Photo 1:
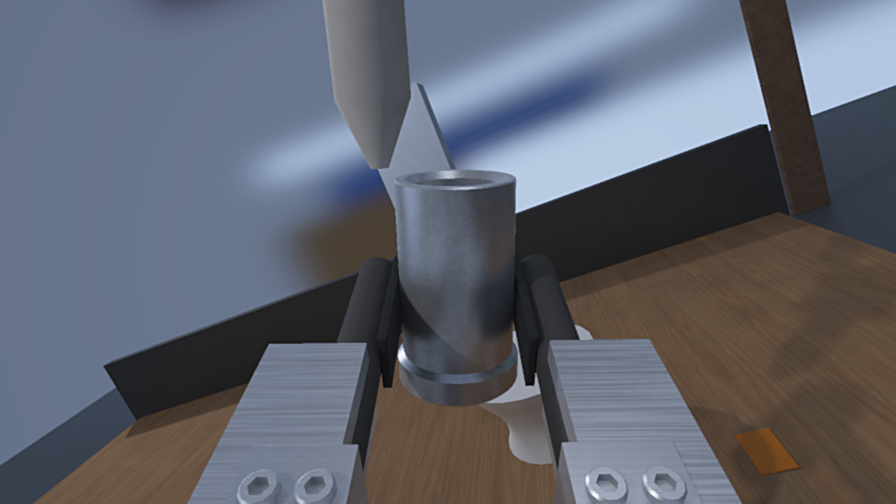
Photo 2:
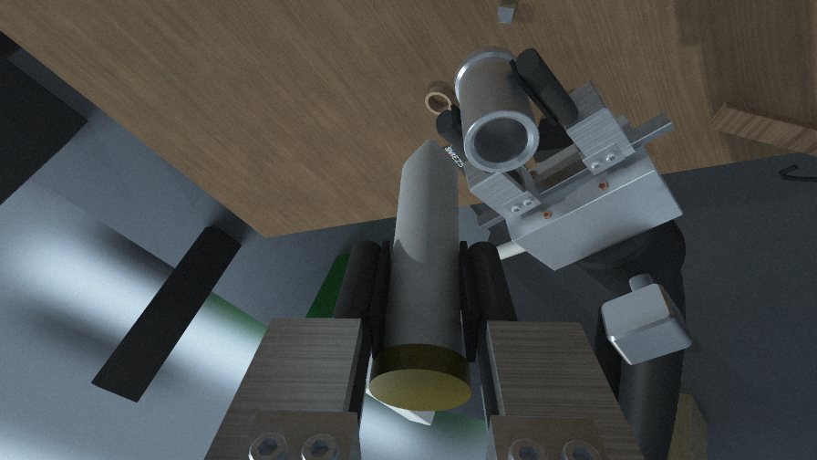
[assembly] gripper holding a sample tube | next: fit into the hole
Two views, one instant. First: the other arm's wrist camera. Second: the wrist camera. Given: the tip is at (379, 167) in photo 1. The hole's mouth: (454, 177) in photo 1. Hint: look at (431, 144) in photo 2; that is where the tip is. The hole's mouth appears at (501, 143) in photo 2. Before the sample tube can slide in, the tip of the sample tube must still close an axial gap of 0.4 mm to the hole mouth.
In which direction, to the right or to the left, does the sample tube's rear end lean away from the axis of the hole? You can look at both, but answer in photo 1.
Left
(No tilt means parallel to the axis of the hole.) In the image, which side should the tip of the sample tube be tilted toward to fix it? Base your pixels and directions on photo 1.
Left
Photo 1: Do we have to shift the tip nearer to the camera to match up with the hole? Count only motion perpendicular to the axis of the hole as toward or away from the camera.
Yes
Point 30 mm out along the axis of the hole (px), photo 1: (452, 49)
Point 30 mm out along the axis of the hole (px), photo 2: (511, 191)
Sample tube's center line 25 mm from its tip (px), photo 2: (429, 183)
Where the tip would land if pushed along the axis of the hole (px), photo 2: (431, 143)
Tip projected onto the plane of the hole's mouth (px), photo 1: (379, 169)
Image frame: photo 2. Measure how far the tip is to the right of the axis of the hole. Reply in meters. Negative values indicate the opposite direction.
-0.0287
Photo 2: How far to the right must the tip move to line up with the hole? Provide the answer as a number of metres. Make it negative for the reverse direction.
0.0287
